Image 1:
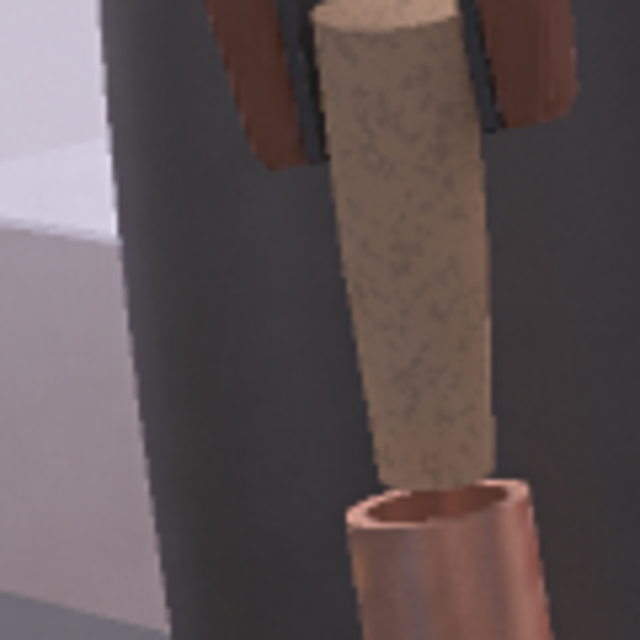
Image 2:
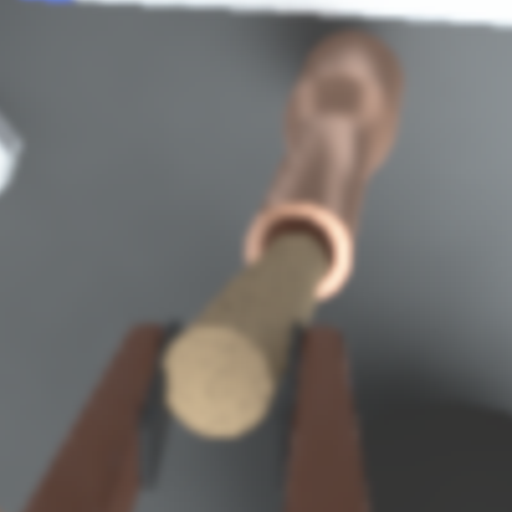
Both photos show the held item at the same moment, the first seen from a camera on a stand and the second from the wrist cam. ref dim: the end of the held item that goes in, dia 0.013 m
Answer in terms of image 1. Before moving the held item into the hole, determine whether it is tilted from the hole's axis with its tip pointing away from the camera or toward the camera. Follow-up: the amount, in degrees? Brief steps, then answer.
If it were straight, the held item would be seen about 78° from end-on
It's seen about 70° from end-on
Its rear end leans 78 - 70 = 8° toward the camera, so its tip points away from the camera
Final answer: Away, 8 deg
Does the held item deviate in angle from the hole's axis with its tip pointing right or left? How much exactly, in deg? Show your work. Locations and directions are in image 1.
Tip at (436, 471)
30 mm back along its center line: (404, 150)
If it were straight, that would be at (386, 143)
The difference has a component of 17.2 px right
At about 11.38 px/mm, that's 17.2 / 11.38 = 1.5 mm
Its rear end leans asin(1.5 / 30) = 3° that way, so its tip points left
Final answer: Left, 3 deg
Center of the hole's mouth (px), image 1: (437, 503)
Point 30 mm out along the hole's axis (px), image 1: (387, 174)
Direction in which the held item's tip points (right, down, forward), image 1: [0.09, 0.95, 0.29]
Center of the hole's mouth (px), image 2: (297, 252)
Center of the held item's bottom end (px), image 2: (295, 265)
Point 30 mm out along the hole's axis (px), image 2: (267, 345)
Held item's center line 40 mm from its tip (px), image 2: (223, 371)
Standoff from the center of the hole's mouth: 2.6 mm
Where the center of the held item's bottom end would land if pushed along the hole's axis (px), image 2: (297, 258)
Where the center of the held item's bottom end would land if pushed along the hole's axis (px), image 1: (440, 500)
